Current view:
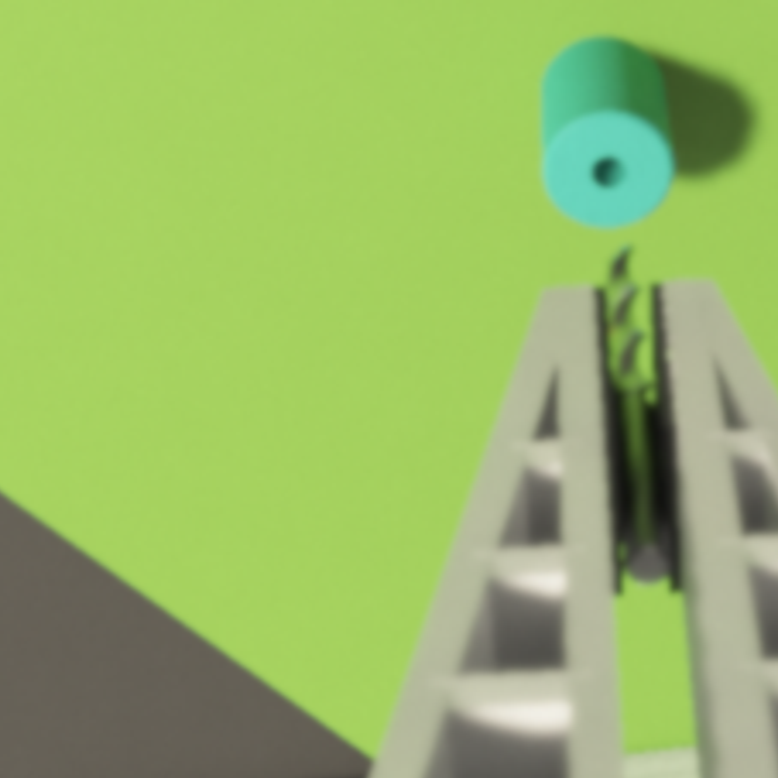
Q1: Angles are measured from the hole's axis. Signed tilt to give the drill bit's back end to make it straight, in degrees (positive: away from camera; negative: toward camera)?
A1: +3.5°

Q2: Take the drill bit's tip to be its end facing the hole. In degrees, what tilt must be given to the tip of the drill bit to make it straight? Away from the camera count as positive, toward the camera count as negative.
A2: -3.5°

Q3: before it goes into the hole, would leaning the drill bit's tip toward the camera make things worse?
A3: no

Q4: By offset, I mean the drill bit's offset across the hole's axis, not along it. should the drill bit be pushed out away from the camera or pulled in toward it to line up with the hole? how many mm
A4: pushed out away from the camera, 5 mm

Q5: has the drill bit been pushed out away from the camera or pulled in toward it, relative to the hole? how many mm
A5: pulled in toward the camera, 5 mm

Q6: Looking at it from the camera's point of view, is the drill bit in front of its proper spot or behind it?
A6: front
